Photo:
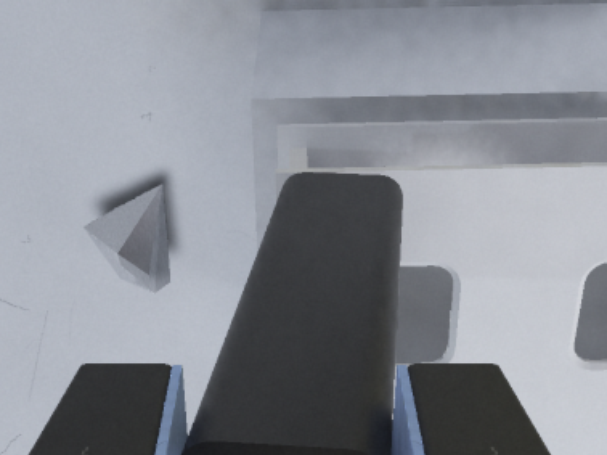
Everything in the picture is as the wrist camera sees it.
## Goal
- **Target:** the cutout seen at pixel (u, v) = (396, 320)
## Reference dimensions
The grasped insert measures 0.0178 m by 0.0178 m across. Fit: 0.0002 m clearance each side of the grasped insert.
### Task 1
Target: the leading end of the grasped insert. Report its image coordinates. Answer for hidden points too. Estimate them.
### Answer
[340, 233]
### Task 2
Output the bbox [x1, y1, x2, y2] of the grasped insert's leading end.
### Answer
[280, 171, 404, 292]
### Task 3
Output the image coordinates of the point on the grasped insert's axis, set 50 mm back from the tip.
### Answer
[308, 398]
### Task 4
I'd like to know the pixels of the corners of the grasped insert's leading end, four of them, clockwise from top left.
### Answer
[280, 171], [404, 175], [396, 292], [281, 287]
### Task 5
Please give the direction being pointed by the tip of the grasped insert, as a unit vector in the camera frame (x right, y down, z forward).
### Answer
[0.11, -0.56, 0.82]
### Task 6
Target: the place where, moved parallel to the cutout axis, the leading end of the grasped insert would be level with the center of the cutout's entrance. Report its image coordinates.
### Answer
[338, 218]
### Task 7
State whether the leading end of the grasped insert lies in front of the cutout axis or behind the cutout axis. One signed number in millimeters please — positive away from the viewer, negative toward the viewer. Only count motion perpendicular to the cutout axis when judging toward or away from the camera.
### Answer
-18.9
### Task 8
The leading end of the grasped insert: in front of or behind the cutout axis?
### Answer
In front
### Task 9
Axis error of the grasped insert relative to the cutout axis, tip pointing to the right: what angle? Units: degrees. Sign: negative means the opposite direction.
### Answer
6
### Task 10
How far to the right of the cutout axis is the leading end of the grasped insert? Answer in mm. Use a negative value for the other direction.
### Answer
-6.5
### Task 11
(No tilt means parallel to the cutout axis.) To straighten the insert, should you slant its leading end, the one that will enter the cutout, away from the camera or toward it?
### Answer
toward
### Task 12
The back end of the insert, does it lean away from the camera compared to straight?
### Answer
No
